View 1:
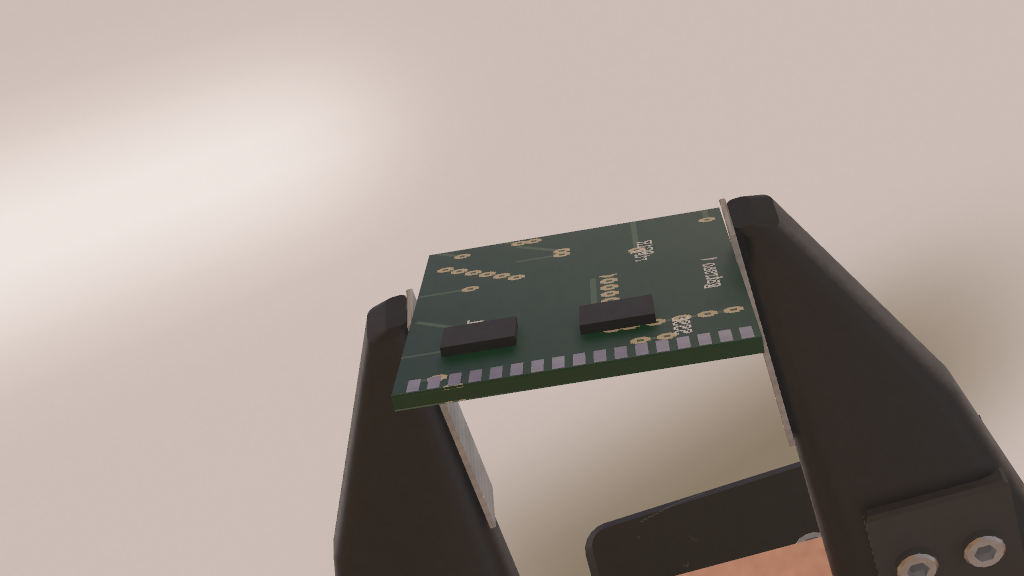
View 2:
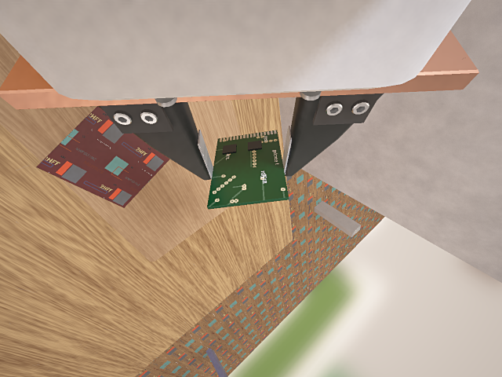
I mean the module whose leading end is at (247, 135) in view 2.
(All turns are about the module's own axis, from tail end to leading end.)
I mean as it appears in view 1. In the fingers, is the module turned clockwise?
Yes
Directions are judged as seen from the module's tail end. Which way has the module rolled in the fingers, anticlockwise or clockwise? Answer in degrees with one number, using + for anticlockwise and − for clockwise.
+7
